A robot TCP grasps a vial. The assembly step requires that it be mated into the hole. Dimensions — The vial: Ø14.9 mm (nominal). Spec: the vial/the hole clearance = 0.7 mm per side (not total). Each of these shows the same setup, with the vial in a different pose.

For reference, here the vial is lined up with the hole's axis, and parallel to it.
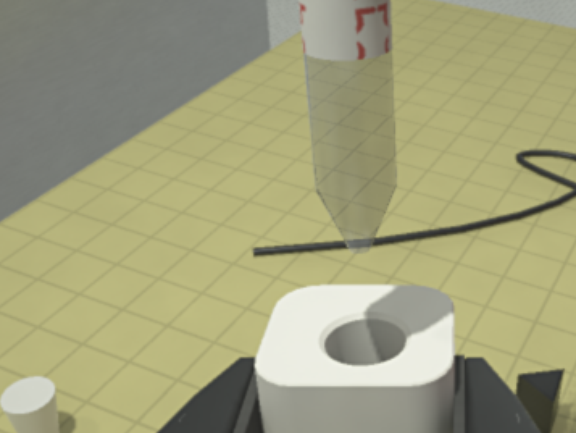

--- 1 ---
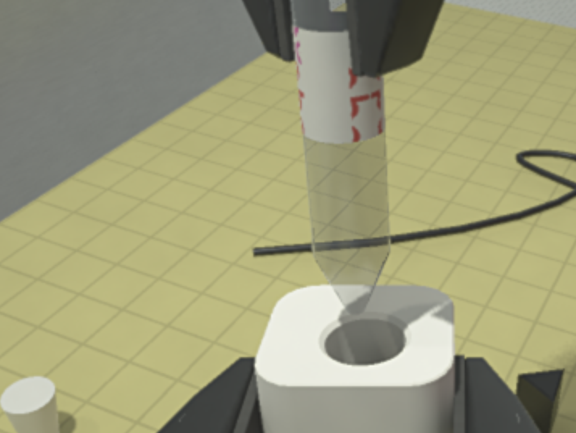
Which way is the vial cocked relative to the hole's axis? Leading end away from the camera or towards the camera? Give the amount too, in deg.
0°
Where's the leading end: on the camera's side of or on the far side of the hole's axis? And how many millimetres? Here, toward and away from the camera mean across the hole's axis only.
3.6 mm to the far side

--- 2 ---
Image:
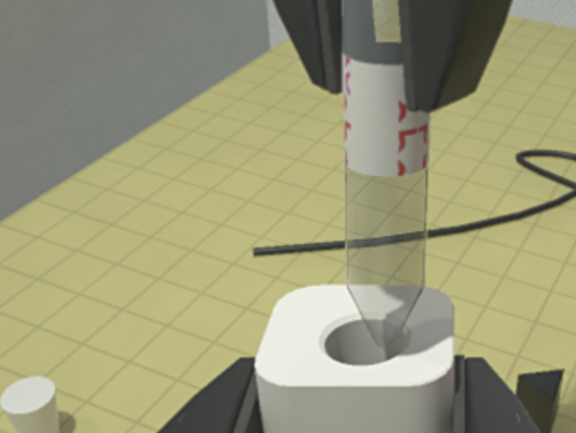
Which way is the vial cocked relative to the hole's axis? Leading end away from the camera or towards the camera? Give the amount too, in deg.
1° towards
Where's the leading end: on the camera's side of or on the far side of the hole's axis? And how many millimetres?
2.5 mm to the camera's side

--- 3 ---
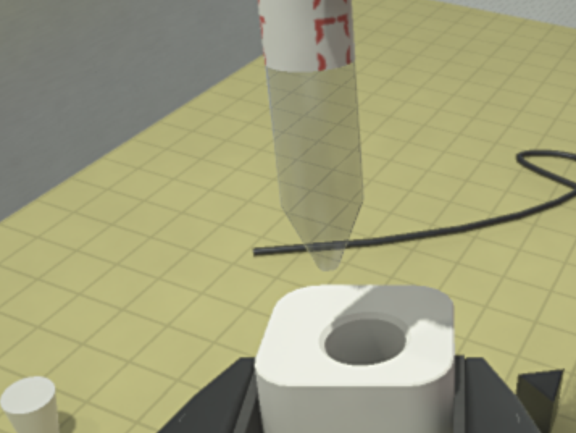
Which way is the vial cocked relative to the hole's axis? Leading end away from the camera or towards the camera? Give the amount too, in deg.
3° towards
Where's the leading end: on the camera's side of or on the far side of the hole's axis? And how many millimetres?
3.0 mm to the camera's side

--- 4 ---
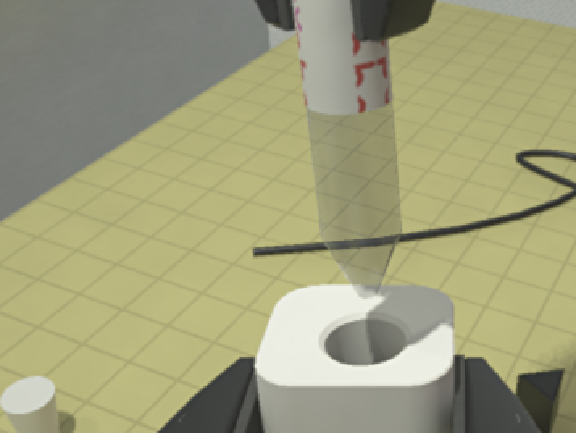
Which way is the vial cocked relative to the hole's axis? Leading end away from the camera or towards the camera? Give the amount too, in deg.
1° towards
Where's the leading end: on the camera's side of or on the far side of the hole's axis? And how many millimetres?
2.0 mm to the camera's side

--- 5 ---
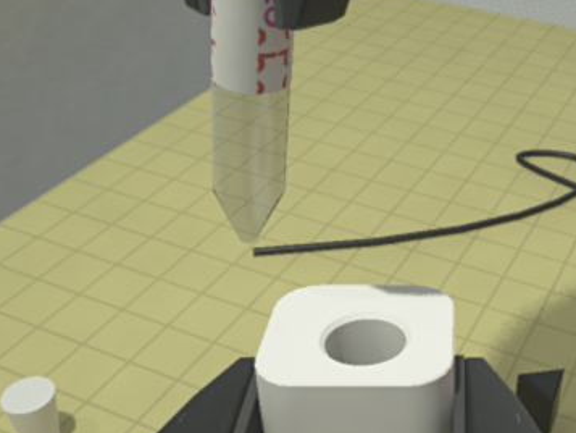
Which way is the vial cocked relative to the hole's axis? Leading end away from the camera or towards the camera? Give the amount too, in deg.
9° away
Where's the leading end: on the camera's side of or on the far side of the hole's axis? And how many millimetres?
27.1 mm to the far side

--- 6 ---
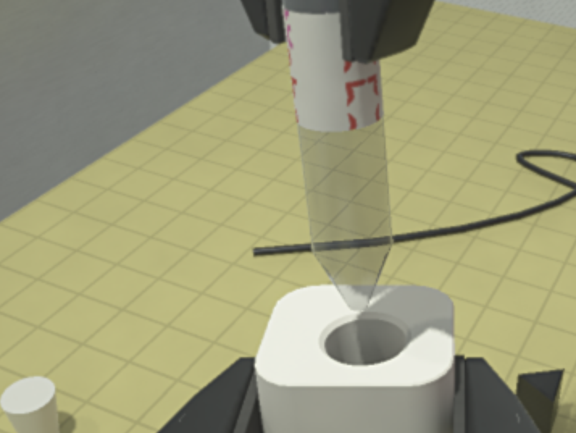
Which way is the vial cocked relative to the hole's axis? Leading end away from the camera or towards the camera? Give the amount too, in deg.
0°
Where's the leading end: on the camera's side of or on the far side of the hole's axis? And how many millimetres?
1.9 mm to the camera's side

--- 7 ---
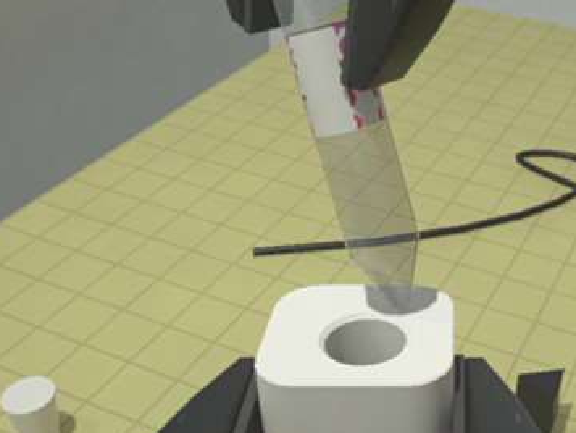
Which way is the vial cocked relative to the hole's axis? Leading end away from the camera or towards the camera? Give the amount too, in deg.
11° towards
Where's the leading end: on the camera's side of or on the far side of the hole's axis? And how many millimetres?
8.2 mm to the far side
